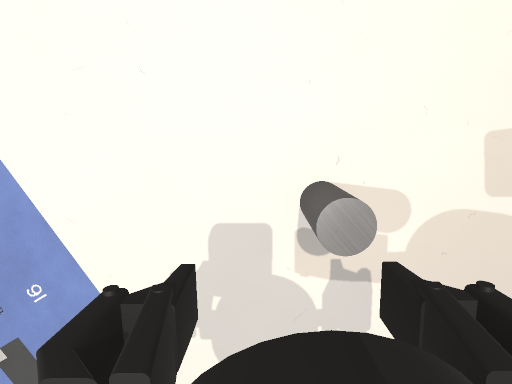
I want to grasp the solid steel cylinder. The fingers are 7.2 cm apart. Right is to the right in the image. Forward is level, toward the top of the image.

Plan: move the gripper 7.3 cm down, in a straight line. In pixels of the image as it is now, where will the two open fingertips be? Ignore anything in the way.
(220, 235) and (335, 234)

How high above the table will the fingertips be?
0.7 cm

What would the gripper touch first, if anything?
The solid steel cylinder

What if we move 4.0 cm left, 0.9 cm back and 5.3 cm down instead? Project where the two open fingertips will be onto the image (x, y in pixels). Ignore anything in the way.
(146, 260) and (272, 259)

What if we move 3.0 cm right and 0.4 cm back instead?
(273, 301) and (458, 299)

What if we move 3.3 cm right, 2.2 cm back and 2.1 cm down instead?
(277, 313) and (431, 312)

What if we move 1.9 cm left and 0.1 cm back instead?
(148, 293) and (331, 291)
